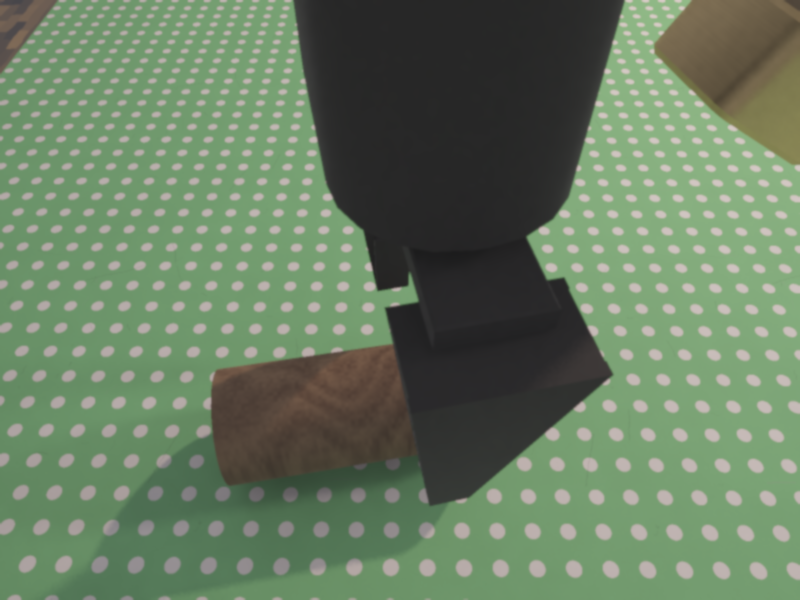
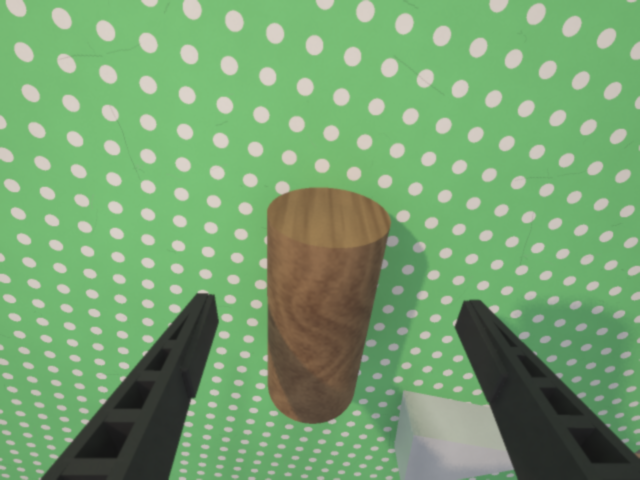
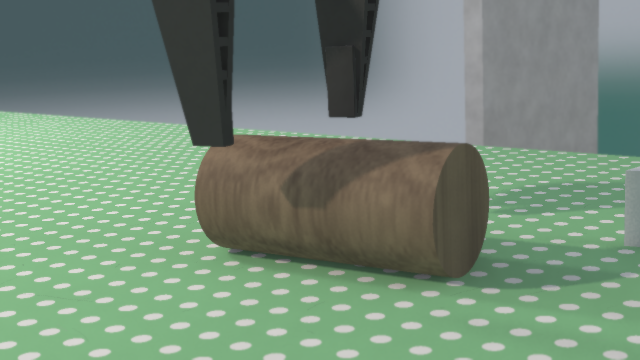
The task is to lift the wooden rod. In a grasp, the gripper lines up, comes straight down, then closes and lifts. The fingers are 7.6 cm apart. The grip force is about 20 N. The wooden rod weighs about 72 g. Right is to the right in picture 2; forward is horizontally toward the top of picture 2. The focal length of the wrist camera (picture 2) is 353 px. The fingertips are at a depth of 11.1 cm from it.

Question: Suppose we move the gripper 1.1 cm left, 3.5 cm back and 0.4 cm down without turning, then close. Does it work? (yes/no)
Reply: no

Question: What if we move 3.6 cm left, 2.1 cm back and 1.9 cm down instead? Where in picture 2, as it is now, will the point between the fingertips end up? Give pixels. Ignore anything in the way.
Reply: [243, 316]

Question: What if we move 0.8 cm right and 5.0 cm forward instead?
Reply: [377, 157]

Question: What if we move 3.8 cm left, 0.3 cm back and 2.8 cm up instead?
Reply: [193, 401]
